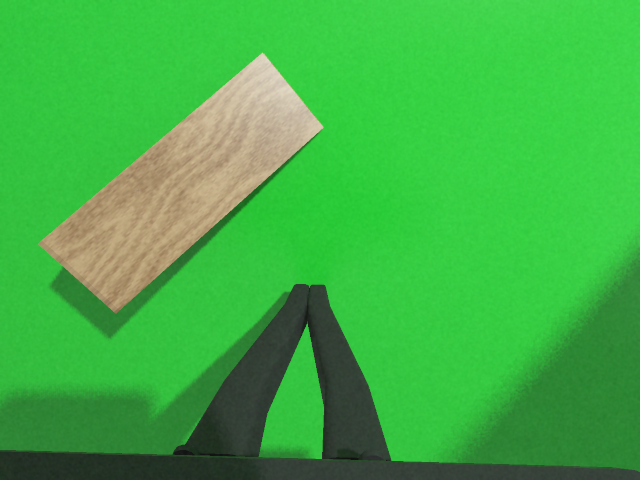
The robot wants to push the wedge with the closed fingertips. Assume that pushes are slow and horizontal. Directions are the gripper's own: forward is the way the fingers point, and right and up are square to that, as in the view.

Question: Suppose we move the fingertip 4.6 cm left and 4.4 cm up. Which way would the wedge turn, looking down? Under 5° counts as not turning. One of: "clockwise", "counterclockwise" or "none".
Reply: counterclockwise
